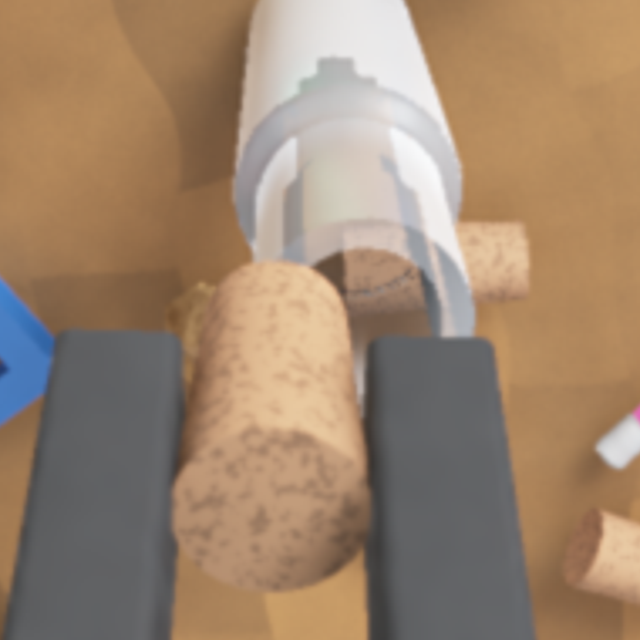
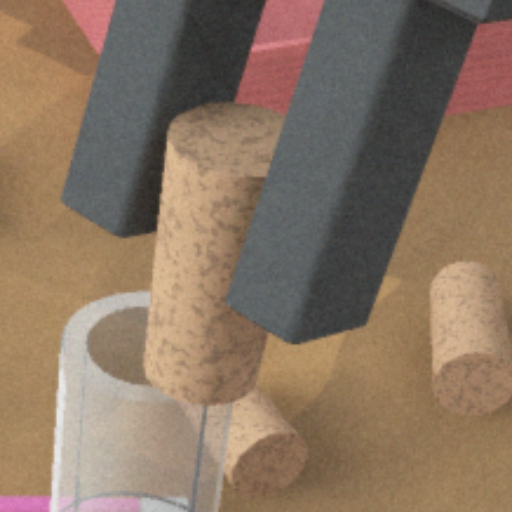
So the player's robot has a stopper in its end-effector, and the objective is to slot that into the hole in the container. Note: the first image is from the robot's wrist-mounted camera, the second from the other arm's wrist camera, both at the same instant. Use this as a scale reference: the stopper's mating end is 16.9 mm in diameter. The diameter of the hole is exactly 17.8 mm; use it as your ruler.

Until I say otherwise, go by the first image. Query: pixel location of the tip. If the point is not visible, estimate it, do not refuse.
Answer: (275, 324)
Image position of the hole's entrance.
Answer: (363, 322)
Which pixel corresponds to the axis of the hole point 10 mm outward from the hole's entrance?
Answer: (367, 362)
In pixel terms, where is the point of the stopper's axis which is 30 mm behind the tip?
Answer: (272, 478)
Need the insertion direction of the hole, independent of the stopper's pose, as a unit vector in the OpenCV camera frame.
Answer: [-0.02, -0.30, 0.95]
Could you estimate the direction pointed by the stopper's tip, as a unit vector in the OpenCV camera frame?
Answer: [-0.02, -0.36, 0.93]
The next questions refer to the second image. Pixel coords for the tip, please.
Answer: (200, 370)
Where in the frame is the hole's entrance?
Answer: (150, 345)
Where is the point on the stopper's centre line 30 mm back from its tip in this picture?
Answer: (233, 178)
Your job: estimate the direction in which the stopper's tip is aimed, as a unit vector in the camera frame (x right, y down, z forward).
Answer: [-0.04, 0.73, 0.68]
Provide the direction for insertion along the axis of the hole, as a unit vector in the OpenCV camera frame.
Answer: [0.01, 0.70, 0.71]
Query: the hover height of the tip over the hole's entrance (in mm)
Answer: 2 mm
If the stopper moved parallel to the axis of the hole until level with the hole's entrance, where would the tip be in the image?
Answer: (199, 379)
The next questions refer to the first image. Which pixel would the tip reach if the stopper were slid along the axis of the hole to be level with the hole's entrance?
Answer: (275, 318)
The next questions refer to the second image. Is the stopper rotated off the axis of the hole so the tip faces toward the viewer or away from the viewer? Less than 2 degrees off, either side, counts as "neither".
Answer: toward
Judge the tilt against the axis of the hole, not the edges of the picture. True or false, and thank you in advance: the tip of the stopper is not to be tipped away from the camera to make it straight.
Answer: False
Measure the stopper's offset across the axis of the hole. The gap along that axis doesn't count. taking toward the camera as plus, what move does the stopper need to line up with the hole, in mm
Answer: -7 mm
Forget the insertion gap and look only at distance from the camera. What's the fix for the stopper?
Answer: Move it away from the camera.
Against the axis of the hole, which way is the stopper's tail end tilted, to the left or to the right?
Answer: right
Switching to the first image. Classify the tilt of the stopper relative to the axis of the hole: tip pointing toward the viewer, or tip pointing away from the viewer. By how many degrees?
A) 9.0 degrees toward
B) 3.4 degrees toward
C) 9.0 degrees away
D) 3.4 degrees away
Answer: B
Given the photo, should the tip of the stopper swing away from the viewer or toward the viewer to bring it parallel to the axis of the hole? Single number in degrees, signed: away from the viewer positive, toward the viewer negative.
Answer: 3.4
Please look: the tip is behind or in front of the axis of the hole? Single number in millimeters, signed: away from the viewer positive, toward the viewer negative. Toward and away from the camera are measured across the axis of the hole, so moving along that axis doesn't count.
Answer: -1
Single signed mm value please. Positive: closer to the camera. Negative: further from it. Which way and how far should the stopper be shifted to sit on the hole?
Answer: -1
